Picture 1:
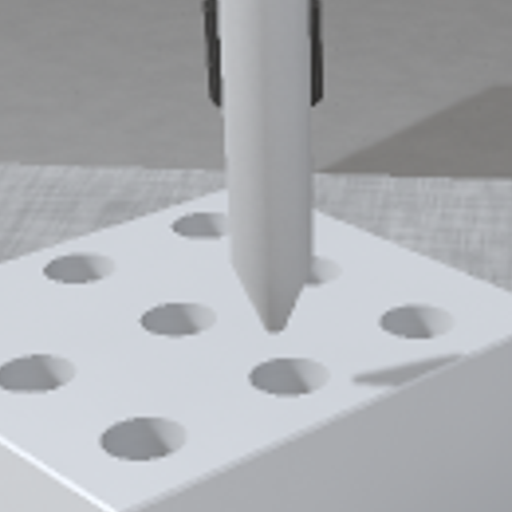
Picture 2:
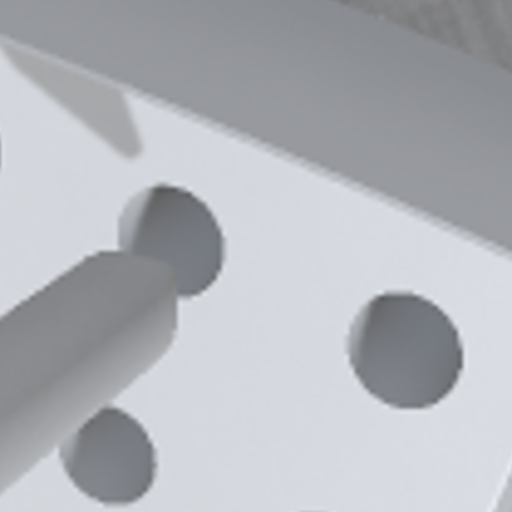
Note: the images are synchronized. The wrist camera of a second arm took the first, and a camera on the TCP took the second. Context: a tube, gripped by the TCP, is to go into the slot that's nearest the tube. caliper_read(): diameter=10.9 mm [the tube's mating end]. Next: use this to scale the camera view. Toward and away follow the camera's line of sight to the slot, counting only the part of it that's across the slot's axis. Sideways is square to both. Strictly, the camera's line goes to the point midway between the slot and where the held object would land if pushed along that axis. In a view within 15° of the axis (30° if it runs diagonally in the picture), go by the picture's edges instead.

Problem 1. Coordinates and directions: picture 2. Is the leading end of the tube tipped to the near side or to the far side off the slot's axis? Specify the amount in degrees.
1 degree to the far side
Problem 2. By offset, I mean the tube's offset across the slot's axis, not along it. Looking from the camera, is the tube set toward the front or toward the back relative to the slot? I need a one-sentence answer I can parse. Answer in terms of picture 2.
It is set toward the front.
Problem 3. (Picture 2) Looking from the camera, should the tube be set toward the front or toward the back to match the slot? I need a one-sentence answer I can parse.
It should be set toward the back.
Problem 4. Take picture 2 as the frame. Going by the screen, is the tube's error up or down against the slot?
The error is down on the screen.
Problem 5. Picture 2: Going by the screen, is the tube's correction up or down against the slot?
The correction is up on the screen.
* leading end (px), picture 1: (274, 328)
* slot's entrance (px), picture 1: (289, 376)
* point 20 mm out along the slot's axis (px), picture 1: (283, 241)
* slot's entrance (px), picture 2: (169, 242)
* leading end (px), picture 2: (164, 276)
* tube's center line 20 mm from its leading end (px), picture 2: (68, 350)
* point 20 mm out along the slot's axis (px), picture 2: (79, 314)
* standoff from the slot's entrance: 8.8 mm
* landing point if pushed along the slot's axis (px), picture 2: (200, 245)
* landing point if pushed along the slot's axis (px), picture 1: (277, 385)
